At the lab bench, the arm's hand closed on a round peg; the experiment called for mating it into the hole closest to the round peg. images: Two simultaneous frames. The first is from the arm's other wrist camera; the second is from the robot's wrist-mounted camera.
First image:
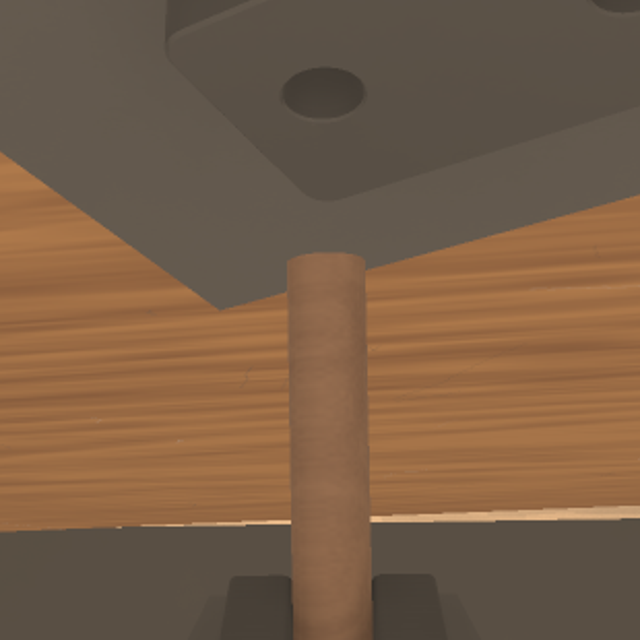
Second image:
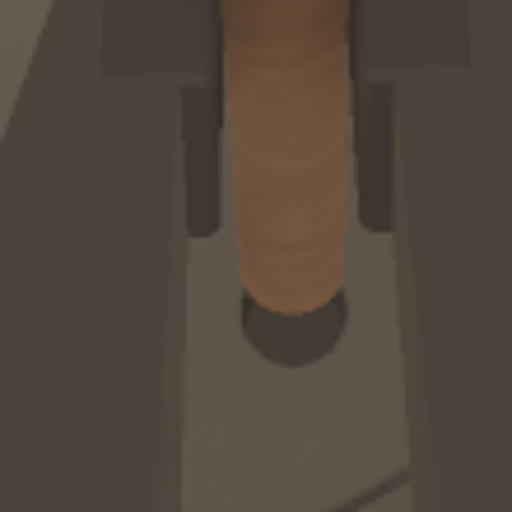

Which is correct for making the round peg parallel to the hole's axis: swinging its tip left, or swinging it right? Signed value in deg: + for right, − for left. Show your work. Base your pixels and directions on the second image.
Tip at (292, 265)
30 mm back along its center line: (285, 27)
If it were straight, that would be at (289, 162)
The difference has a component of 5.3 px left
At about 18.2 px/mm, that's 5.3 / 18.2 = 0.3 mm
Its tail end leans asin(0.3 / 30) = 1° that way, so its tip points right
So: -1
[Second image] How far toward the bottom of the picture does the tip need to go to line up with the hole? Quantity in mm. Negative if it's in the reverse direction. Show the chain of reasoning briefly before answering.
Tip at (292, 265), hole at (293, 311)
Gap along the axis ≈ 17.6 mm
Pushed straight in, it lands at (293, 310)
Its miss has a component of 0.7 px toward the top of the picture
Scale that way ≈ 13.61 px/mm
Offset = 0.7 / 13.61 = 0.1 mm
So: 0.1
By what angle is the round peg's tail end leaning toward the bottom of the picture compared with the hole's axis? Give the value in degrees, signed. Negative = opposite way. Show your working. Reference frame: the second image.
Tip at (292, 265)
30 mm back along its center line: (285, 27)
If it were straight, that would be at (289, 162)
The difference has a component of 140.0 px toward the top of the picture
At about 17.63 px/mm, that's 140.0 / 17.63 = 7.9 mm
Its tail end leans asin(7.9 / 30) = 15° that way, so its tip points toward the bottom of the picture
So: -15
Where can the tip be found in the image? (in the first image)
(326, 262)
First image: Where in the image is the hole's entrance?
(323, 96)
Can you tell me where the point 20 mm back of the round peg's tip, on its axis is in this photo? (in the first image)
(330, 486)
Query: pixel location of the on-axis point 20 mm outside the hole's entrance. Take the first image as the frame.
(326, 286)
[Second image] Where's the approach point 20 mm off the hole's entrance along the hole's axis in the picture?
(292, 259)
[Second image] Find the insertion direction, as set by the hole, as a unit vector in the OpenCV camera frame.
[-0.01, 0.31, 0.95]
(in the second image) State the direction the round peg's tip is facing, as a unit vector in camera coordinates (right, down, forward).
[0.00, 0.55, 0.83]
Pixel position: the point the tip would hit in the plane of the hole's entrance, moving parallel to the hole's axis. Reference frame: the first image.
(323, 96)
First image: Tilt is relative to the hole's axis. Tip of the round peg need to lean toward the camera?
No
